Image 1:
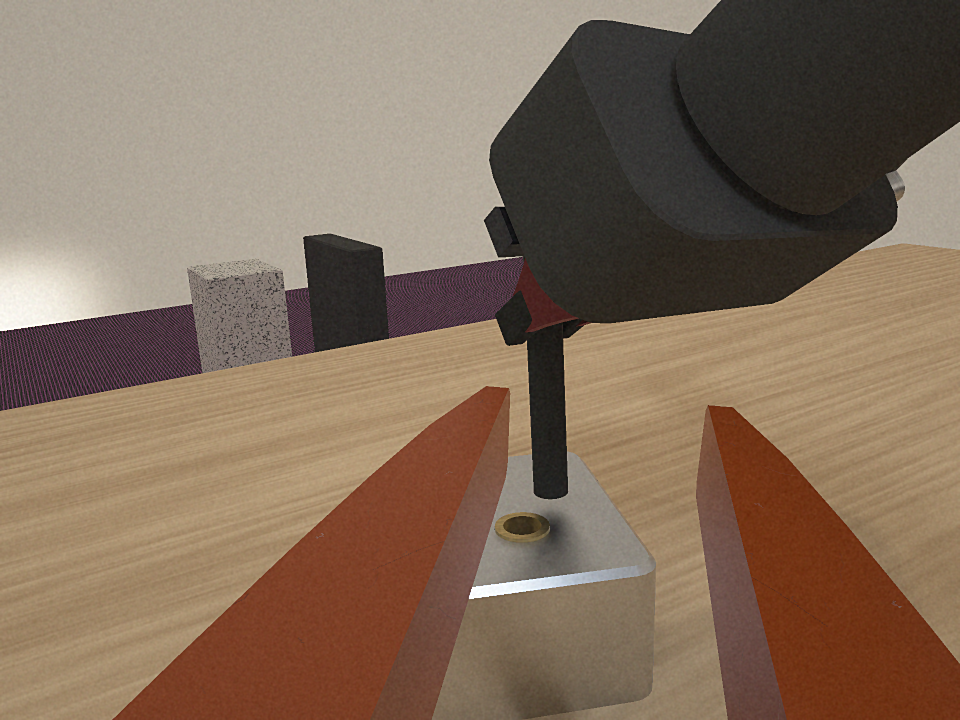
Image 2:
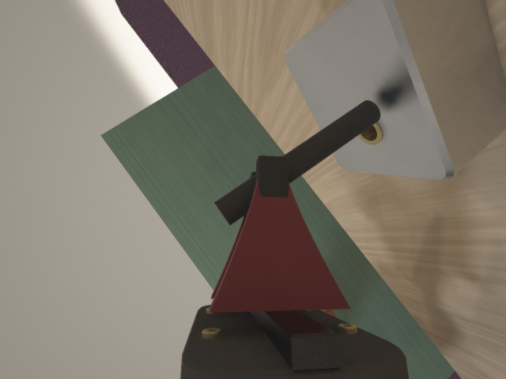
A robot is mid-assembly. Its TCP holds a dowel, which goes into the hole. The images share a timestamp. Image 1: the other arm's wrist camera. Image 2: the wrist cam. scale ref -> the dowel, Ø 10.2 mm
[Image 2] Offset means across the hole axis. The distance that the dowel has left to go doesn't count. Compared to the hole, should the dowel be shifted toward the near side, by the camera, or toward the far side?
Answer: Toward the far side, 14.3 mm.
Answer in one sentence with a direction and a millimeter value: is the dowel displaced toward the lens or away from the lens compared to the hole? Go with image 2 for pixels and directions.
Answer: It is displaced 14.3 mm toward the lens.
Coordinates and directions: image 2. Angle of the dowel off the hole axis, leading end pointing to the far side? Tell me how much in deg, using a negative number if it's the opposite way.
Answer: 0
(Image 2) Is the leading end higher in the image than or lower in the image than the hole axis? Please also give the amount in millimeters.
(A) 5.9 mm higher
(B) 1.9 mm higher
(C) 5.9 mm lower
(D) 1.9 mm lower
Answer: A
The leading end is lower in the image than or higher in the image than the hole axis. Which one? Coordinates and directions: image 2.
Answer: higher
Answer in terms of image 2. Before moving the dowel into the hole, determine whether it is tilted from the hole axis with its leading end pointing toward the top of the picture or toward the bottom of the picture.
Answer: down
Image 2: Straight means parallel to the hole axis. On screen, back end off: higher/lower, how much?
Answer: Higher, 2°
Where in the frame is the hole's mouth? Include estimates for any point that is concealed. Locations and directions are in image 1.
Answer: (522,525)
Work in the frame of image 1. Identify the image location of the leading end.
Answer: (550,491)
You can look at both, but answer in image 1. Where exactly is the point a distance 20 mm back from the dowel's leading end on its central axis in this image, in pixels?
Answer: (548,428)
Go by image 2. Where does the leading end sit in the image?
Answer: (370,111)
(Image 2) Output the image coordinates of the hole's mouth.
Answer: (367,130)
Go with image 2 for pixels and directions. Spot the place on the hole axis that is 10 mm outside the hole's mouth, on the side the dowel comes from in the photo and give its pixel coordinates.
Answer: (351,142)
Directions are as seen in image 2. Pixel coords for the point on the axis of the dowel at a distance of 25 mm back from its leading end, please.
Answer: (324,143)
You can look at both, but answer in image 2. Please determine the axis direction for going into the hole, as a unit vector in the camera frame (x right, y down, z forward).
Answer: [0.79, -0.59, 0.19]
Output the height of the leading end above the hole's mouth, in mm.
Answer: 3.9
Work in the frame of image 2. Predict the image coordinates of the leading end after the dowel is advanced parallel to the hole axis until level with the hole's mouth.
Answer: (376,106)
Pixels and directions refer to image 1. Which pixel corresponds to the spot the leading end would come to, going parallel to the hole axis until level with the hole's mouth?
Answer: (551,503)
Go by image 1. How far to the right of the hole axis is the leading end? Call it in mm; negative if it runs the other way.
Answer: 8.5
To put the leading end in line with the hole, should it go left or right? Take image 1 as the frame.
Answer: left
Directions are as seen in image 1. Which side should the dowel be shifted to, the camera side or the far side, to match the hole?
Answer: The camera side, 12.9 mm.
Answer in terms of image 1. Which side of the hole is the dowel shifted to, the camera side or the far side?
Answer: The far side, 12.9 mm.
